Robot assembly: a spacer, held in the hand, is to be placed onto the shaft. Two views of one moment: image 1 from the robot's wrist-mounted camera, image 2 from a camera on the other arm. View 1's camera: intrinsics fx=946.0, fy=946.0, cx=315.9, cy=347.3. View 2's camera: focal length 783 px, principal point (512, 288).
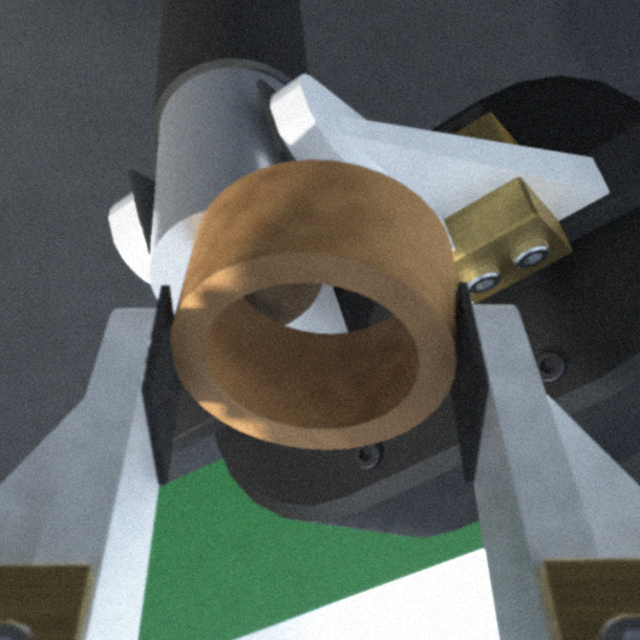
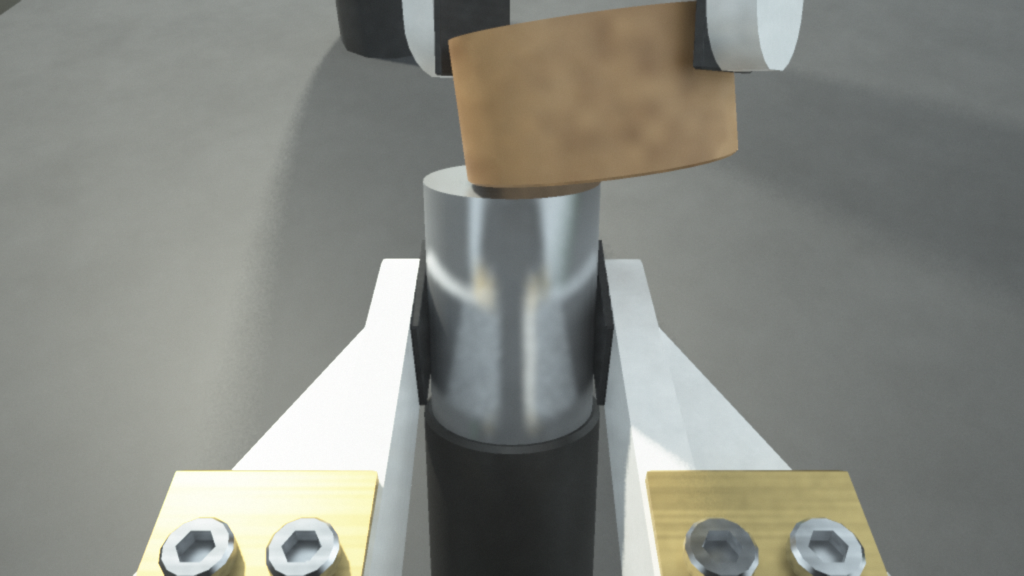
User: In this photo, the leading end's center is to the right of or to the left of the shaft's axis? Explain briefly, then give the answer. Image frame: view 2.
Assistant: Leading end at (600, 164), shaft at (511, 178)
Gap along the axis ≈ 2.3 mm
Pushed straight on, it lands at (599, 185)
Its miss has a component of 87.3 px right
Scale that way ≈ 8.97 px/mm
Offset = 87.3 / 8.97 = 9.7 mm
Final answer: Right
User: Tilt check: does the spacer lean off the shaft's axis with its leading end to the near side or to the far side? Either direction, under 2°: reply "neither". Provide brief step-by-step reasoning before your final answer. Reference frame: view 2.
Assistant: Leading end at (600, 164)
10 mm back along its center line: (590, 69)
If it were straight, that would be at (603, 69)
The difference has a component of 0.7 px to the far side
At about 0.84 px/mm, that's 0.7 / 0.84 = 0.8 mm
Its back end leans asin(0.8 / 10) = 5° that way, so its leading end points to the near side
Final answer: Near side
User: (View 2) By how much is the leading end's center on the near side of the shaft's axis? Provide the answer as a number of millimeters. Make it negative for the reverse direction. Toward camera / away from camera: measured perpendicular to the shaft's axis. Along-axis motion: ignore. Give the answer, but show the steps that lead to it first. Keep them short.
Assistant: View 2: leading end at (600, 164), shaft at (511, 178)
View 1: leading end at (323, 265), shaft at (237, 275)
Let g be the gap along the axis, d the offset away from view 2's camera, and s the offset to the right in view 2
s ≈ 9.7 mm
In view 2 it looks 1.6 mm out along the axis: 0.98 g + 0.2 d - 0.01 s = 1.6
In view 1 it looks -0.9 mm out along the axis: 0.67 g - 0.61 d - 0.43 s = -0.9
Solving: g = 2.3 mm, d = -2.8 mm
Final answer: 2.8
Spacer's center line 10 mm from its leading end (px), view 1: (315, 329)
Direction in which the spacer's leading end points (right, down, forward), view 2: [0.13, 0.96, 0.25]
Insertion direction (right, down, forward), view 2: [0.00, 0.94, 0.34]
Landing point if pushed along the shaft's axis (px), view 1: (321, 252)
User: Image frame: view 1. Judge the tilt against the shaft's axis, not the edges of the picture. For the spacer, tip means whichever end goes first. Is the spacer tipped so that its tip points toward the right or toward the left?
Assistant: Its tip points toward the right.
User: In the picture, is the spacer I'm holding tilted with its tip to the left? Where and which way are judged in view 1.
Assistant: No
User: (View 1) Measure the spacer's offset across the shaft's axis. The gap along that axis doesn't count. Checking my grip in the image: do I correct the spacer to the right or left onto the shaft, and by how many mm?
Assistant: Left, 9.8 mm
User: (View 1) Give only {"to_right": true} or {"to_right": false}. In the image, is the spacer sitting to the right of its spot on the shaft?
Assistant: {"to_right": true}
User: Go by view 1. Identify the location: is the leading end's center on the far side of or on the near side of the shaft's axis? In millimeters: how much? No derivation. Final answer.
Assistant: 2.7 mm to the near side
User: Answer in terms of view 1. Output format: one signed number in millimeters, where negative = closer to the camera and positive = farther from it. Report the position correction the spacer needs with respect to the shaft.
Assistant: 2.7
